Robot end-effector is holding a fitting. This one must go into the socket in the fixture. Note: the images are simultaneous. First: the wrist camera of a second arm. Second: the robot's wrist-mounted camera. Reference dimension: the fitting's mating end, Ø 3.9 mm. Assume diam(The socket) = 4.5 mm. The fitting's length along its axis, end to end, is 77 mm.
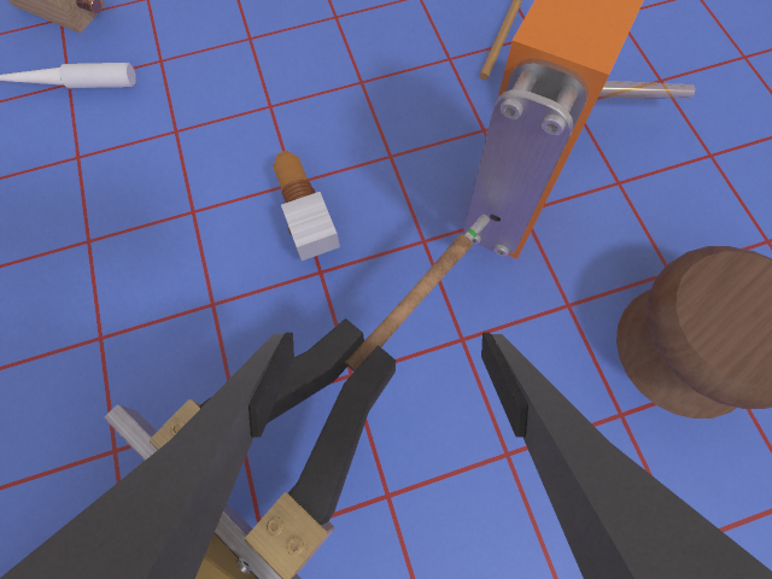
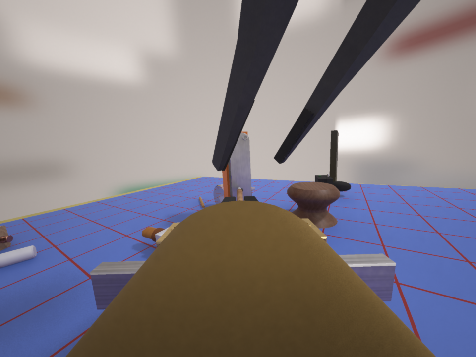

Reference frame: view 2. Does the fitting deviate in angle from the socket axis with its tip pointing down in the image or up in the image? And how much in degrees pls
0 deg

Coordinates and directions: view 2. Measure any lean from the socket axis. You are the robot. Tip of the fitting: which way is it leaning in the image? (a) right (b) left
a

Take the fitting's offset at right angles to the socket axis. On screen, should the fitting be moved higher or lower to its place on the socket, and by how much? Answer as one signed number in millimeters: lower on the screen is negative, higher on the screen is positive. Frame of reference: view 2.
-2.2 mm
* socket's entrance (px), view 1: (495, 217)
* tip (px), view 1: (485, 217)
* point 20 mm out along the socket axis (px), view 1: (474, 259)
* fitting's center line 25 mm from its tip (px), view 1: (445, 262)
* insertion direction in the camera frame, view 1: [0.46, -0.83, 0.32]
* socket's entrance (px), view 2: (241, 190)
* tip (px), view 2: (239, 189)
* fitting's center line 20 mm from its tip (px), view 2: (239, 193)
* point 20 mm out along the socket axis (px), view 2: (246, 194)
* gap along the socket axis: 3.1 mm
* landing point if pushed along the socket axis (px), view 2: (238, 188)
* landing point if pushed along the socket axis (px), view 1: (488, 211)
